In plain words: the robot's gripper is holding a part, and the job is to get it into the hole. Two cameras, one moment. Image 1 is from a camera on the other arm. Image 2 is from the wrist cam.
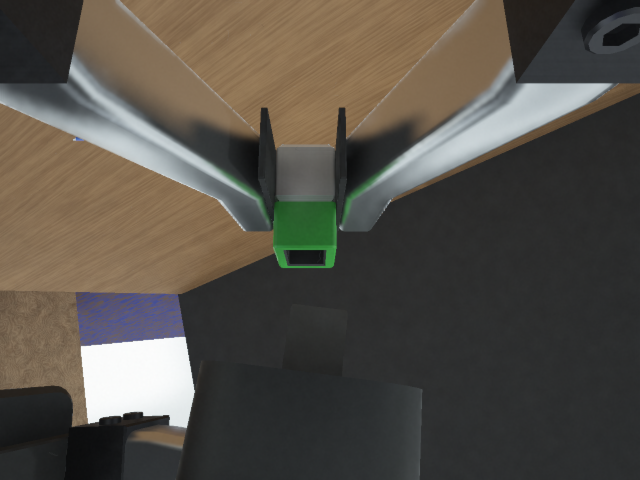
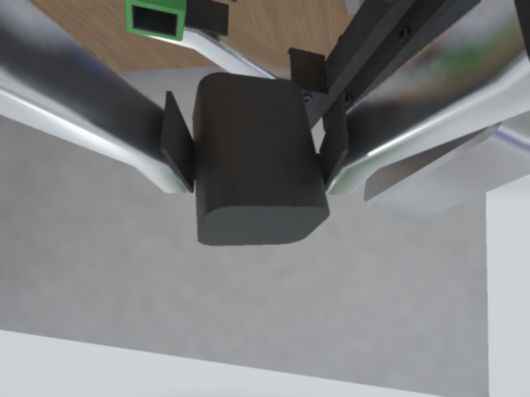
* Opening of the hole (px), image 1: (305, 258)
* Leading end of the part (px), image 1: (319, 315)
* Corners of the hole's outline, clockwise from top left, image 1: (285, 250), (324, 250), (323, 265), (289, 265)
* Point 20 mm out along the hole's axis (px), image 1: (304, 354)
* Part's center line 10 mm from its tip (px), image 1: (310, 388)
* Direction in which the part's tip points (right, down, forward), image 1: [0.12, -0.92, 0.36]
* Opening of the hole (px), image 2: (155, 21)
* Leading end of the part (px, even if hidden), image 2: (243, 86)
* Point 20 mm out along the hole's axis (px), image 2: (149, 76)
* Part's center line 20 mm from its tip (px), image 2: (250, 138)
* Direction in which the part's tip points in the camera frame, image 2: [-0.12, -0.89, 0.44]
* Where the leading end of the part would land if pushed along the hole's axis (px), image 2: (242, 46)
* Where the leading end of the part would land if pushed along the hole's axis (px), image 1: (319, 211)
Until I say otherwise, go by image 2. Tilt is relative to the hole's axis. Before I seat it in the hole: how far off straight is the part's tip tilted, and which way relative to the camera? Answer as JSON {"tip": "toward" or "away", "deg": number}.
{"tip": "away", "deg": 7}
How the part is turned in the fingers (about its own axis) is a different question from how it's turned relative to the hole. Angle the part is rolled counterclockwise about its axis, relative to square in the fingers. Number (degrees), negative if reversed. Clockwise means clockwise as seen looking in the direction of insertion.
-17
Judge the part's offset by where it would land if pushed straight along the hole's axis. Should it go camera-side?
Yes.
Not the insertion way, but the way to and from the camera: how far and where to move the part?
5.7 mm closer to the camera
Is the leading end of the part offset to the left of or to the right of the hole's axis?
Right
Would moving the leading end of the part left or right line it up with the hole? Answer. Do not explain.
Left
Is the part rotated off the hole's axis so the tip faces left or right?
Left
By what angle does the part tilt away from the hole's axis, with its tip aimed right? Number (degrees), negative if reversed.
-4
